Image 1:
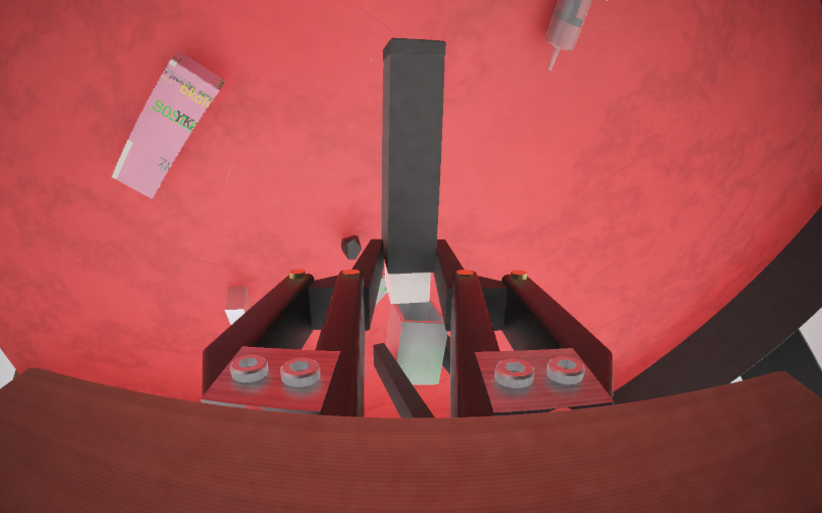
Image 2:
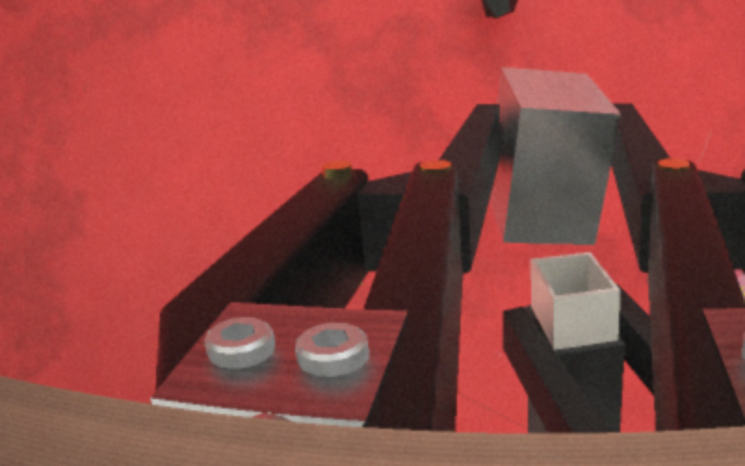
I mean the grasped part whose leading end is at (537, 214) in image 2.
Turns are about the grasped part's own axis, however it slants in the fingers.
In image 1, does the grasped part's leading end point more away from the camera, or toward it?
toward
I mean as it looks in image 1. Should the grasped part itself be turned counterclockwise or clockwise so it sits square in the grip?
counterclockwise
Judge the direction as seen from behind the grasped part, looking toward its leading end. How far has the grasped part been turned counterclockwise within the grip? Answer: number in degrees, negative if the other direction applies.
12
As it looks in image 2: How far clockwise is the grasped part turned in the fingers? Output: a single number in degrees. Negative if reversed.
-12
